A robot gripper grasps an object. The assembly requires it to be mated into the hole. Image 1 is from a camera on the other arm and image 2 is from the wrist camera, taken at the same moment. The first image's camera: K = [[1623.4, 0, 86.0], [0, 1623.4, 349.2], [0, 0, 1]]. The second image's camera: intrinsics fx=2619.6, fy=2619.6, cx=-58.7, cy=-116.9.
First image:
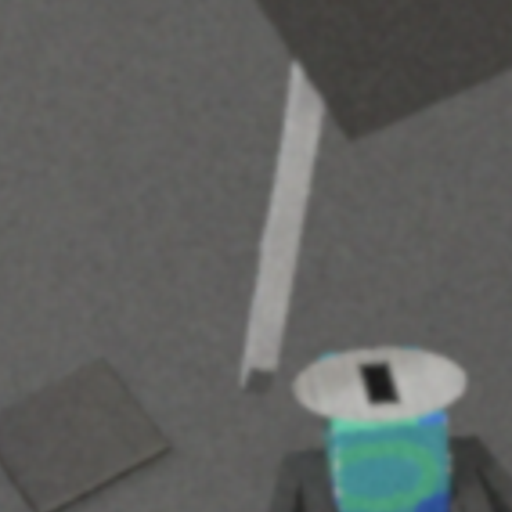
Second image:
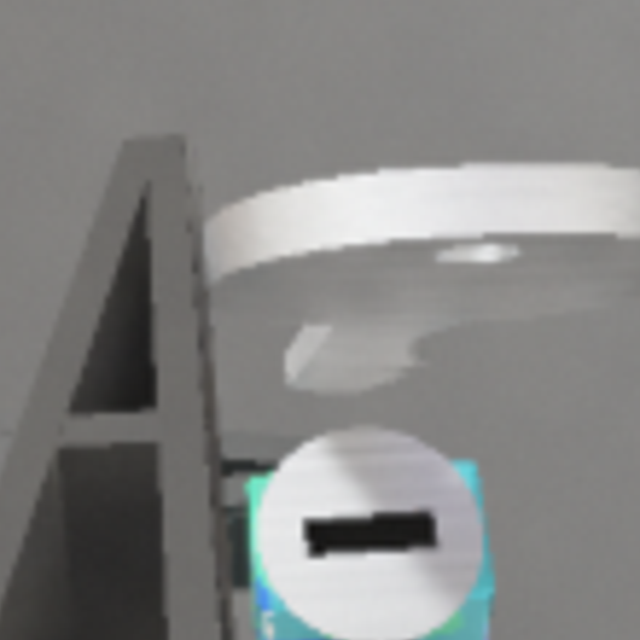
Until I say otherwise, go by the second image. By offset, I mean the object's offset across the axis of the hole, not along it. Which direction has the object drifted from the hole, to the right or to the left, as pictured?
It has drifted to the left.
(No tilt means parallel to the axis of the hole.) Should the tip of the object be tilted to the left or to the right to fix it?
The tip should be tilted to the right.
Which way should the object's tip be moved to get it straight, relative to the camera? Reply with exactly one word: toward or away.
toward
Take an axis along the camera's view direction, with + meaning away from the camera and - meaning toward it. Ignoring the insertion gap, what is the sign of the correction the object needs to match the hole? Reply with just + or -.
-
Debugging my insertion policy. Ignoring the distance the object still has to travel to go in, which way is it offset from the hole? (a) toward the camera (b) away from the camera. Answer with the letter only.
b
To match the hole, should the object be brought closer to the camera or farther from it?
Closer
